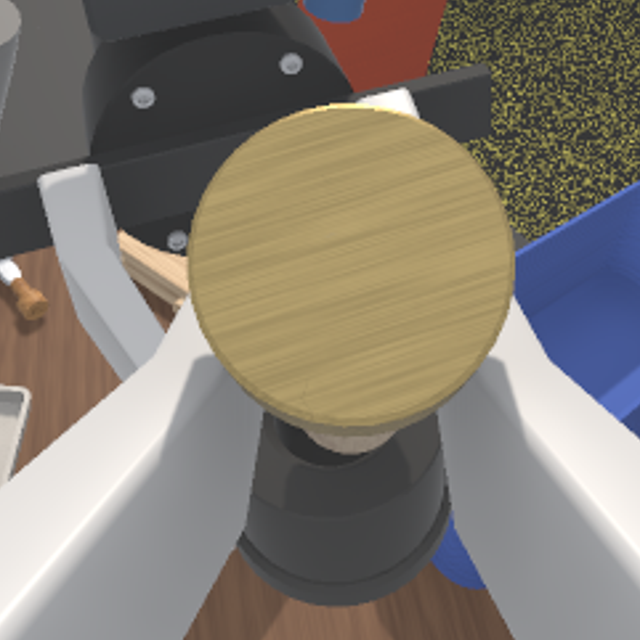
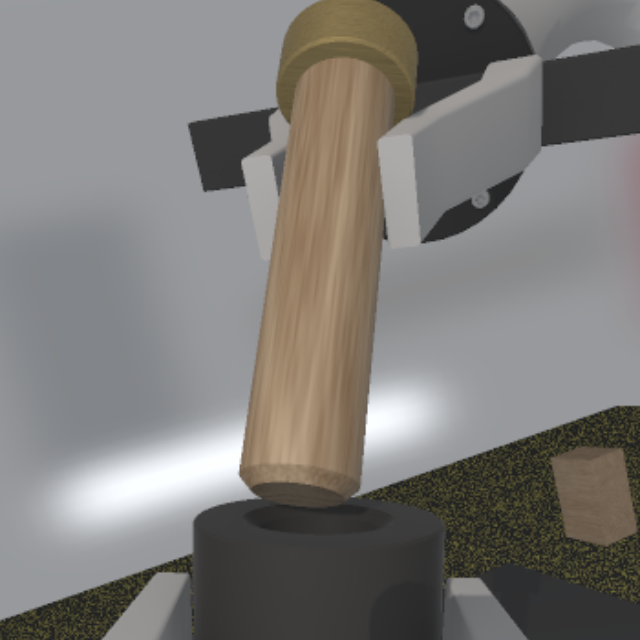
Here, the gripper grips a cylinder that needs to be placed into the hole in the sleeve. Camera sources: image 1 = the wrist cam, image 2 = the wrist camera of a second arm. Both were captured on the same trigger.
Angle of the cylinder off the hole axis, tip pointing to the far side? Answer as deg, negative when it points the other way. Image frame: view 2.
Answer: -24
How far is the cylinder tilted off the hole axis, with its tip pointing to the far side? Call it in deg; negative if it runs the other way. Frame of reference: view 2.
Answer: -24
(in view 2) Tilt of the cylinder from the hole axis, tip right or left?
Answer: left
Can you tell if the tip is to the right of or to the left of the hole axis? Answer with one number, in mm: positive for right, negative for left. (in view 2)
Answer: -3
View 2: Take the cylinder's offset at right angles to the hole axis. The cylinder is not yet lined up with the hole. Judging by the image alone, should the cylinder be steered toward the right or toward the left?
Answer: Toward the right
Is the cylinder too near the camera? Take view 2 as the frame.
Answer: No
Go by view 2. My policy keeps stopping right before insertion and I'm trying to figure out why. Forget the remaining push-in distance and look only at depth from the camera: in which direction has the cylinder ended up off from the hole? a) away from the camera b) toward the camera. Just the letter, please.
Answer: a
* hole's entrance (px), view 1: [330, 404]
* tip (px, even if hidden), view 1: [350, 392]
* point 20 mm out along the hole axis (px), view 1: [323, 326]
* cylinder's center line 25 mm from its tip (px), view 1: [350, 366]
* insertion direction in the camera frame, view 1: [0.05, 0.76, 0.64]
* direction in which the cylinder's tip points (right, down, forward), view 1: [0.01, 0.43, 0.90]
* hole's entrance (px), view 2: [318, 516]
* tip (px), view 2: [297, 495]
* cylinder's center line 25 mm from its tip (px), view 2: [316, 339]
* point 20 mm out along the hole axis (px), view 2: [320, 375]
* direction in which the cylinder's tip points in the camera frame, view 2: [-0.11, 0.95, -0.30]
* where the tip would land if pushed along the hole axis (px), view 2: [297, 515]
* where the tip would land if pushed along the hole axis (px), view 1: [351, 402]
